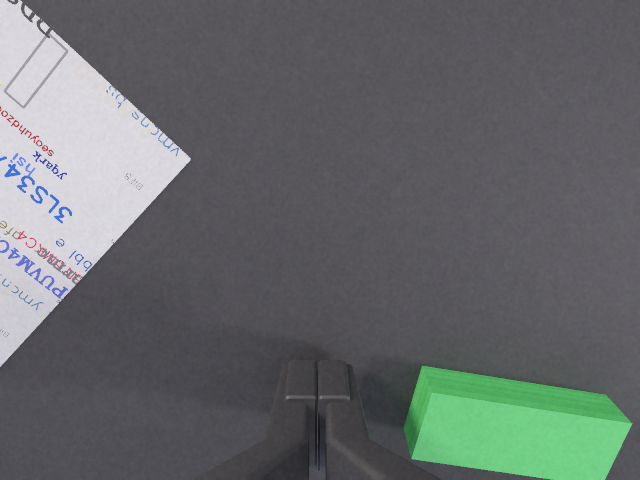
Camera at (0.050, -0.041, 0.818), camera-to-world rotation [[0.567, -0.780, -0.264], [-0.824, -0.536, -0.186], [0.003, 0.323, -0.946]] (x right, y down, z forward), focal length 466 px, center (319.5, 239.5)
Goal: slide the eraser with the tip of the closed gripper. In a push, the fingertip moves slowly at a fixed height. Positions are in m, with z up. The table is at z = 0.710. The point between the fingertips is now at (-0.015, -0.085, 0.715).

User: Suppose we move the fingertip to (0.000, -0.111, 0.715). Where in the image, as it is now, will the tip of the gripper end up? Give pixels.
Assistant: (428, 403)

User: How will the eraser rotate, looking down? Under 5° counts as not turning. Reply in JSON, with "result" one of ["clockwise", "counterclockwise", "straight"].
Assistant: {"result": "straight"}
